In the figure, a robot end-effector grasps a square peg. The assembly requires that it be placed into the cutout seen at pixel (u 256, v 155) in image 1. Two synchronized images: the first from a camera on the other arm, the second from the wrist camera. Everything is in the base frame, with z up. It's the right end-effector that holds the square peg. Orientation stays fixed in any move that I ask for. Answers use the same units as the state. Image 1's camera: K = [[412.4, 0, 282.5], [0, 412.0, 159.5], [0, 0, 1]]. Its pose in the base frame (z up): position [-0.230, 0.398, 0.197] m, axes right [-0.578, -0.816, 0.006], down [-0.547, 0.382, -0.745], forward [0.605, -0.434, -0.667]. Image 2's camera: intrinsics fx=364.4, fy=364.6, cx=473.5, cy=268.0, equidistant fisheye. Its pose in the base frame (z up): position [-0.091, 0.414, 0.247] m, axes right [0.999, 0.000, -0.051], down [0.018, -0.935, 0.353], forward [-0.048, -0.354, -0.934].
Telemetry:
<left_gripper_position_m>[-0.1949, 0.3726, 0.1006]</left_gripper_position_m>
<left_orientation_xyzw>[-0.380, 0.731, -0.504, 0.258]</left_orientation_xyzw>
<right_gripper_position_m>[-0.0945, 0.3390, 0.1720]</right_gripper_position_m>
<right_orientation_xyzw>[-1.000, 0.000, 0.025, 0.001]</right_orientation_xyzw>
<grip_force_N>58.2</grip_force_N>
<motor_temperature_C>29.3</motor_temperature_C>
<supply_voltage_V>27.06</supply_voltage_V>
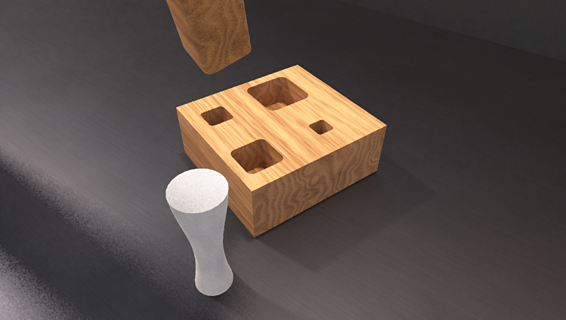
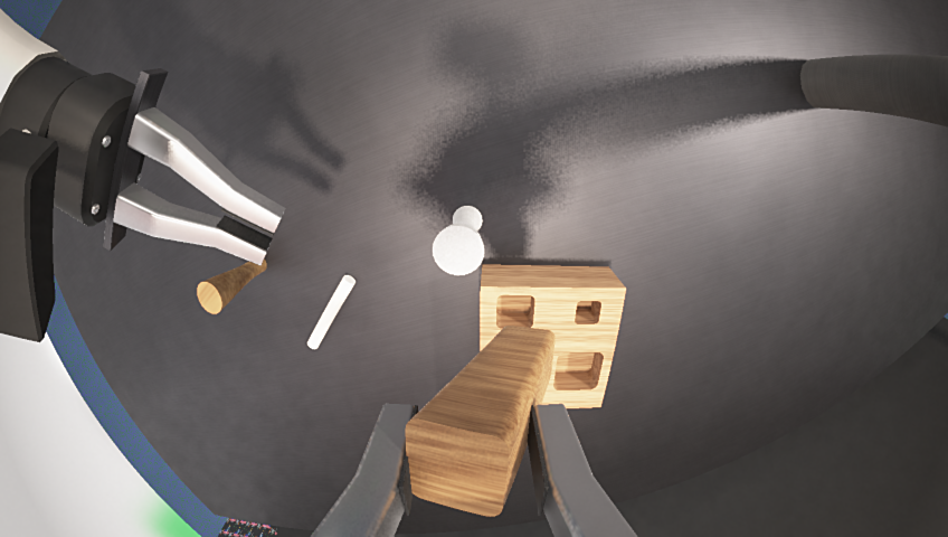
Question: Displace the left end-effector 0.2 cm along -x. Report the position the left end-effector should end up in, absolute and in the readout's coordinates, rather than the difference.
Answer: [-0.1969, 0.3726, 0.1006]
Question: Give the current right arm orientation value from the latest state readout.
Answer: [-1.000, 0.000, 0.025, 0.001]
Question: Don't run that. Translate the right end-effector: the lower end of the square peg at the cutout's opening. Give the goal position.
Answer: [-0.0949, 0.3215, 0.0990]
